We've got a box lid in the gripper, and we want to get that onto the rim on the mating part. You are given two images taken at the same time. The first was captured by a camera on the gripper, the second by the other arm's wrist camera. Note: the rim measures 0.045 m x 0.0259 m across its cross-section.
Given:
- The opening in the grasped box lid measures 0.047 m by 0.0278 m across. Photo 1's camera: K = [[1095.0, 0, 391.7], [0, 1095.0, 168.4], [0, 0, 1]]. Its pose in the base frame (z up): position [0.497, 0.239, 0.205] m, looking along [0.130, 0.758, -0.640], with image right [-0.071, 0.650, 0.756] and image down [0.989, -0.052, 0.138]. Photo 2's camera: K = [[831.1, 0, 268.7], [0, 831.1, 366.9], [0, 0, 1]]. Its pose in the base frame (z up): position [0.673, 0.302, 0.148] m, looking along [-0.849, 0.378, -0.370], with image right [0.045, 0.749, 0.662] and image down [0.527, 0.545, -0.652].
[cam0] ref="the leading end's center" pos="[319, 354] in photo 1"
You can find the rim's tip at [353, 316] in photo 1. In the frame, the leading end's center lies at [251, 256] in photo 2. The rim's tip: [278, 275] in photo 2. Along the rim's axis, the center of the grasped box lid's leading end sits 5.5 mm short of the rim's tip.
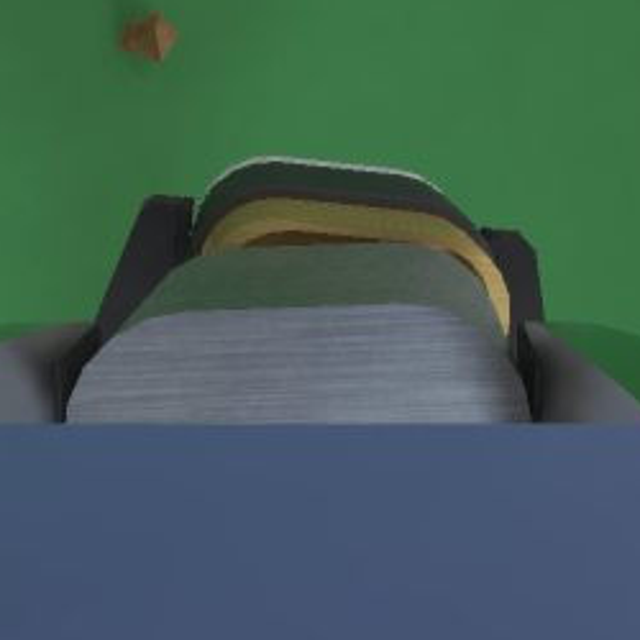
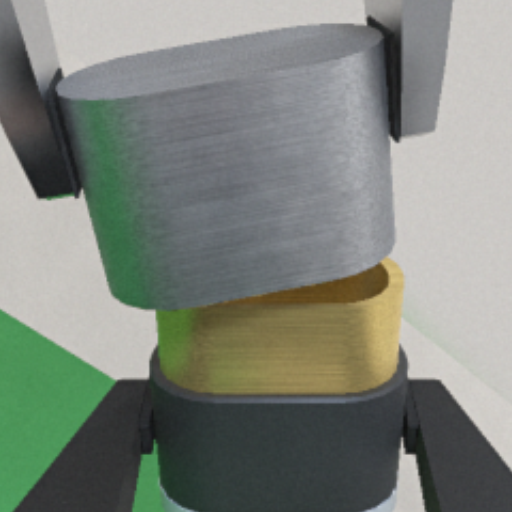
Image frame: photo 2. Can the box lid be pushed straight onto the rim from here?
No. Tilt the box lid's back end 8 degrees right, pivoting on its leading end. Roll it 9 degrees clockwise, as seen from its back end. Shift the box lid 4.8 mm right and 4.2 mm away from the camera. Then push it straight on.
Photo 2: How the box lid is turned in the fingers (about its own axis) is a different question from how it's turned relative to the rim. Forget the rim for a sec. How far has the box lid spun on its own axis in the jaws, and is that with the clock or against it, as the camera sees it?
2 degrees against the clock
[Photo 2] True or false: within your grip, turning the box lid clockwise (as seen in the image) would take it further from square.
False
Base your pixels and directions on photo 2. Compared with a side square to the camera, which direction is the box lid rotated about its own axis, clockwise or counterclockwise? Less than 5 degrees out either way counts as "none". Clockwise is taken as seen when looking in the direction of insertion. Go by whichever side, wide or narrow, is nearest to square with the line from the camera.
none
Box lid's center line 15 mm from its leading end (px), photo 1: [311, 390]
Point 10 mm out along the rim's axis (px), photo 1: [360, 336]
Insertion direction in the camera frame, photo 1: [-0.13, -0.14, 0.98]
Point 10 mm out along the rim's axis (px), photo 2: [278, 222]
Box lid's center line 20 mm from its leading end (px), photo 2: [232, 143]
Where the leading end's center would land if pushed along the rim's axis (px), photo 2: [251, 285]
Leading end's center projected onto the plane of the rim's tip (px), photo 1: [316, 342]
